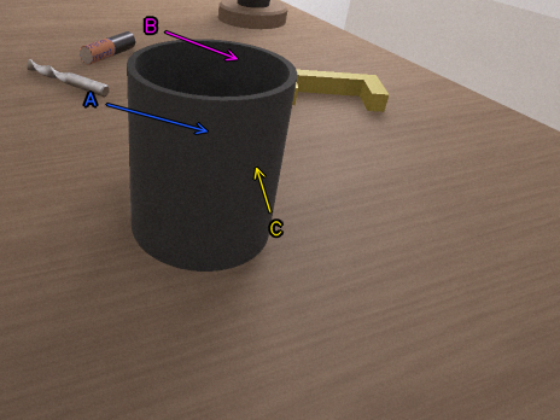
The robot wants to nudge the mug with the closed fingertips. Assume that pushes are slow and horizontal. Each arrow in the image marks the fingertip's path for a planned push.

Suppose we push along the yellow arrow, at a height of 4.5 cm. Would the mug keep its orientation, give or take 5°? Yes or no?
No
